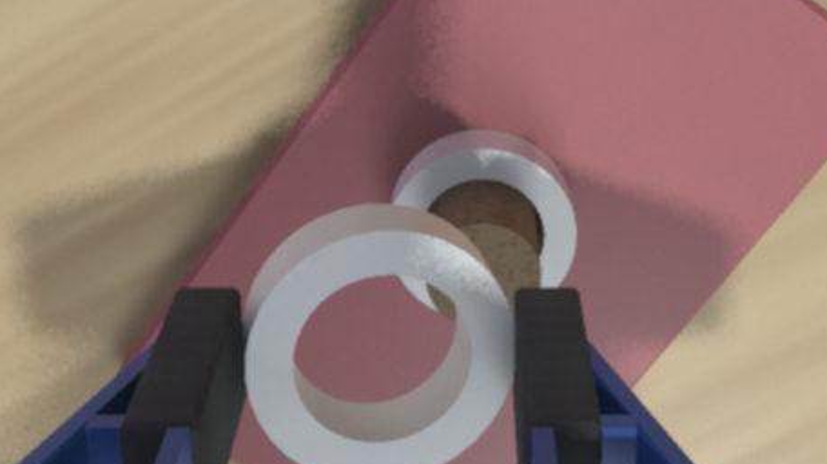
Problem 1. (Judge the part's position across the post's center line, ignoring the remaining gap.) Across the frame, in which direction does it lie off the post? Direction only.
left
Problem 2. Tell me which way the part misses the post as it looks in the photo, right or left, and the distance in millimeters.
Left, 13 millimeters
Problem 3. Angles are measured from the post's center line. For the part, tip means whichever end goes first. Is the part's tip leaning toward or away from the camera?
It's leaning away from the camera.
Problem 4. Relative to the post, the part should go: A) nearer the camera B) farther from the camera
B
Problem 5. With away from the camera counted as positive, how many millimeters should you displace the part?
13 mm
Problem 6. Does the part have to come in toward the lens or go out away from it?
out
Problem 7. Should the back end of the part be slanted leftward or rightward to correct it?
It should be slanted leftward.
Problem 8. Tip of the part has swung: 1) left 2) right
1
